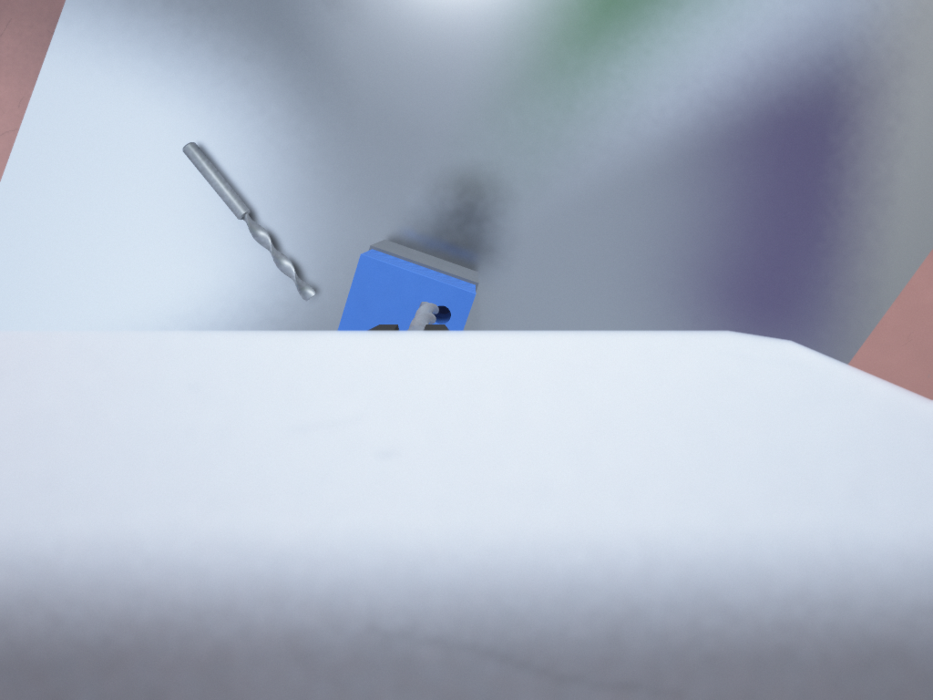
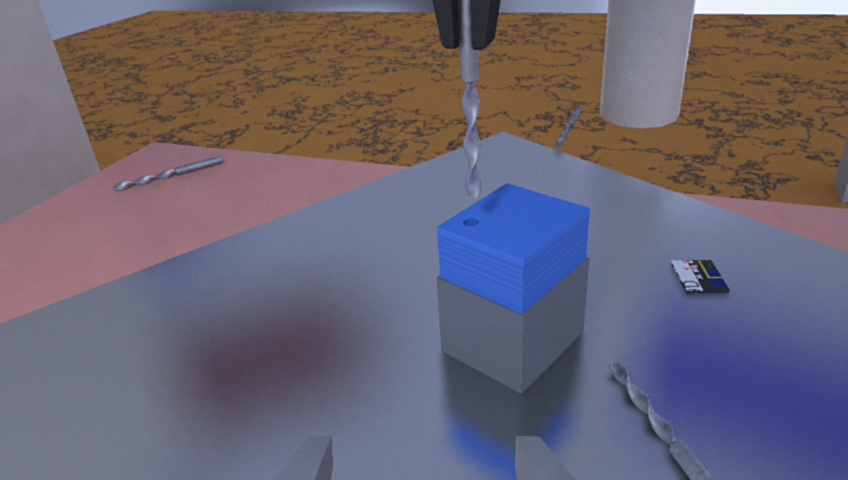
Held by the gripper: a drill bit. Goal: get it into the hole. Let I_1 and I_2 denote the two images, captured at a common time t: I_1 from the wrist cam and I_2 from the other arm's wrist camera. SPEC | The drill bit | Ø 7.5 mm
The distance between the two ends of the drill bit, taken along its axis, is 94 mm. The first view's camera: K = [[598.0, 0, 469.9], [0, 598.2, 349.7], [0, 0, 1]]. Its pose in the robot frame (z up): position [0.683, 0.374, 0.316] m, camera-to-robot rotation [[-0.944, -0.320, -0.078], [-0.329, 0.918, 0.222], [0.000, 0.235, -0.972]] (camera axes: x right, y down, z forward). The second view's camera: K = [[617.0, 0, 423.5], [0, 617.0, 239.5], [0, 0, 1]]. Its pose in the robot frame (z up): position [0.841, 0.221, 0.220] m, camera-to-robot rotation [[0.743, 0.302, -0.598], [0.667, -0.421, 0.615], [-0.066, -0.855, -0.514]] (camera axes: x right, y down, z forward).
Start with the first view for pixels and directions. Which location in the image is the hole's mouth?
(441, 314)

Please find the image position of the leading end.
(429, 307)

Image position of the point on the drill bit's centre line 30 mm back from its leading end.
(423, 323)

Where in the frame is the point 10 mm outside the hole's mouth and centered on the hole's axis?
(440, 319)

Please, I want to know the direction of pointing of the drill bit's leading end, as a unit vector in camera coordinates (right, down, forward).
[0.00, -0.24, 0.97]

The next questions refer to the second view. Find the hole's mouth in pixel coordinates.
(470, 222)

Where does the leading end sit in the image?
(473, 195)

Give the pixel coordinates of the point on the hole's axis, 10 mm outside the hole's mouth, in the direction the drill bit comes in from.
(470, 203)

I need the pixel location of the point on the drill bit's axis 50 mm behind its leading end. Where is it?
(470, 85)

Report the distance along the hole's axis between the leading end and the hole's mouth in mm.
17.7 mm

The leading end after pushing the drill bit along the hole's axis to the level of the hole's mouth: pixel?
(474, 229)

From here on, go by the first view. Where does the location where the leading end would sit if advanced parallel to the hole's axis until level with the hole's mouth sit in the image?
(432, 300)

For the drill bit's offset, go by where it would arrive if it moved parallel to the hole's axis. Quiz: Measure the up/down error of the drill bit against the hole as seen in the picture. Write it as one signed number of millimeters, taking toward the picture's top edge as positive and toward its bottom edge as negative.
+5.9 mm

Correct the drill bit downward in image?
Yes

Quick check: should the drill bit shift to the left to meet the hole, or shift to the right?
It should shift to the right.

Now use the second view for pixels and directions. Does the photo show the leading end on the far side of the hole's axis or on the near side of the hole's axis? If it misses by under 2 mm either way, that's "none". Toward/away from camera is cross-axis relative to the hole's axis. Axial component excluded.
near side

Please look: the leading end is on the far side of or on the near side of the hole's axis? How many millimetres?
near side, 6.8 mm

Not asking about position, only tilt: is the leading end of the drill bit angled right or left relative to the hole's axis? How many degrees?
0°
